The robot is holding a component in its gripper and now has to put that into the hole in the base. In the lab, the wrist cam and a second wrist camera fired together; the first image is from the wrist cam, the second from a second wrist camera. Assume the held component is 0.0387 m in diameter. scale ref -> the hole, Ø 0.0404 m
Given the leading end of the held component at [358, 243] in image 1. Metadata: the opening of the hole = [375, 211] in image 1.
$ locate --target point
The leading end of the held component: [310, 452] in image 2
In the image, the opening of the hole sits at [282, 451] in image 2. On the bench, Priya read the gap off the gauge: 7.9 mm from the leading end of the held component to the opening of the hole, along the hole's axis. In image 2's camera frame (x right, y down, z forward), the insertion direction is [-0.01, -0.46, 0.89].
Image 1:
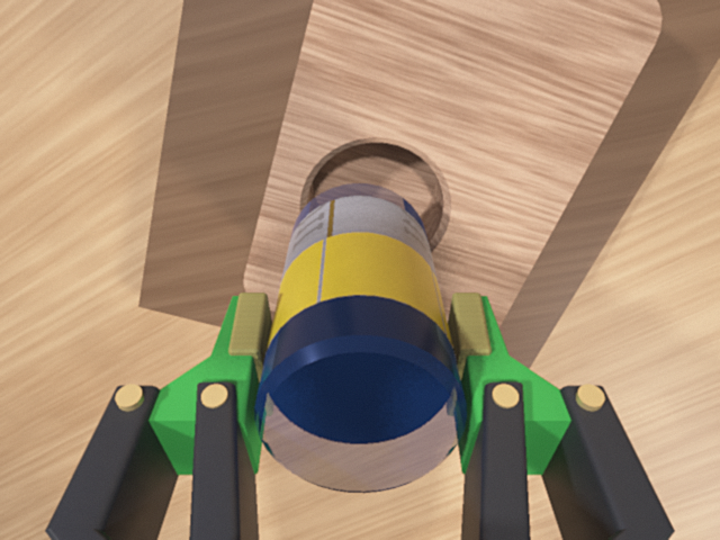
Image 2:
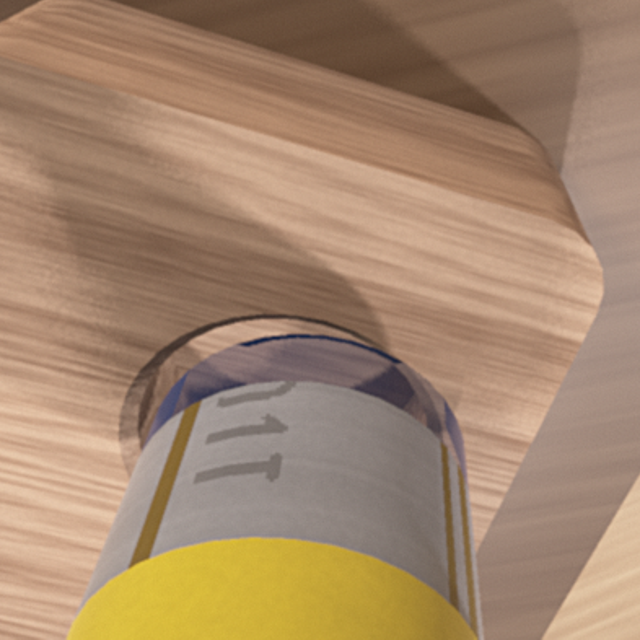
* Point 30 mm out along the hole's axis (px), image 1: [378, 262]
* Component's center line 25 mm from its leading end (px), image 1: [359, 290]
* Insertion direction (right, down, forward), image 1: [0.00, -0.52, 0.86]
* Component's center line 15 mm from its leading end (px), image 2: [297, 547]
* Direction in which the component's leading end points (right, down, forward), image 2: [0.00, -0.48, 0.88]
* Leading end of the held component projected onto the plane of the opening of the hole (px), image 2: [315, 412]
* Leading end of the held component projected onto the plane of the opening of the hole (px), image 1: [358, 231]

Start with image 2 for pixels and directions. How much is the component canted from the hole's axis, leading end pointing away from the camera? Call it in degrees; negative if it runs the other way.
-1

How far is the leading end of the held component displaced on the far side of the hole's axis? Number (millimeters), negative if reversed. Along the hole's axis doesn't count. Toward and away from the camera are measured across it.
-7

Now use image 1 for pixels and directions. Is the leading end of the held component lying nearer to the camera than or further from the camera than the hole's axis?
Further

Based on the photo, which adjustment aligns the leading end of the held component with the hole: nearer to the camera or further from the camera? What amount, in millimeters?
6 mm nearer
